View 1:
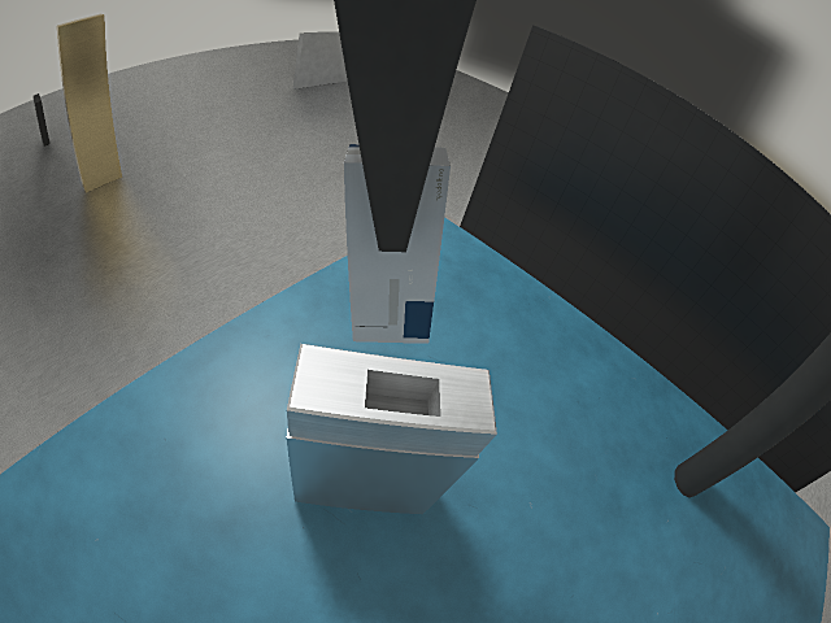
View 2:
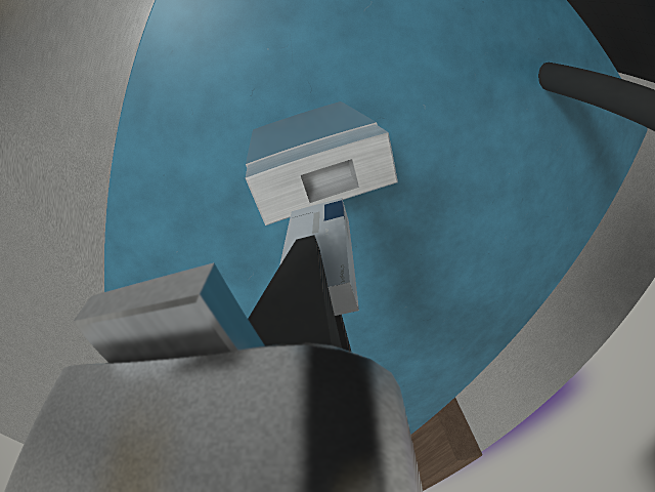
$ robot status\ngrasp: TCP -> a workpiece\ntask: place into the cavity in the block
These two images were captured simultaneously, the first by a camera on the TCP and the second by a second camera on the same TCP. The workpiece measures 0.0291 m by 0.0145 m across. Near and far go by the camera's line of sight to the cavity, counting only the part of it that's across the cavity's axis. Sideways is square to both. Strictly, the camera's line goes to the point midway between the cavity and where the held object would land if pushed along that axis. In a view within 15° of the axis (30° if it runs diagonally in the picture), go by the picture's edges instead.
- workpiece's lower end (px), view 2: (320, 215)
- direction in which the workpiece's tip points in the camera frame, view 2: [0.00, -0.54, 0.84]
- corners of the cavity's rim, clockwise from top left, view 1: (367, 369), (439, 378), (440, 416), (364, 408)
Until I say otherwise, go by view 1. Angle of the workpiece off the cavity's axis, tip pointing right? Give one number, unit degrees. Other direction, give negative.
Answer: +10
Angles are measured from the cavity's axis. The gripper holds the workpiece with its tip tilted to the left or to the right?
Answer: The tip is tilted to the right.
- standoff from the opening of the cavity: 4.4 cm
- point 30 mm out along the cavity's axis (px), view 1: (417, 357)
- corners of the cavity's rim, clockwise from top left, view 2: (300, 175), (352, 158), (359, 187), (309, 203)
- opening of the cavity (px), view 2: (330, 181)
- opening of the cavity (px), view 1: (403, 393)
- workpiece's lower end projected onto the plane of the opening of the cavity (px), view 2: (310, 186)
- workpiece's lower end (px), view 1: (391, 329)
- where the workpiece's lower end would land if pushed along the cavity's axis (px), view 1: (374, 387)
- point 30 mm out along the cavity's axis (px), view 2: (339, 199)
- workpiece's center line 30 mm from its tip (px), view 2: (318, 244)
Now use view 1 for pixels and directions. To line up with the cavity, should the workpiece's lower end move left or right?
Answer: right
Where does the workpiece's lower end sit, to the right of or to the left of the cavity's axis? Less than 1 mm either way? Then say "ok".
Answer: left
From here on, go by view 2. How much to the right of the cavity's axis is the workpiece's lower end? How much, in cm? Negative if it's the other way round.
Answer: -1.4
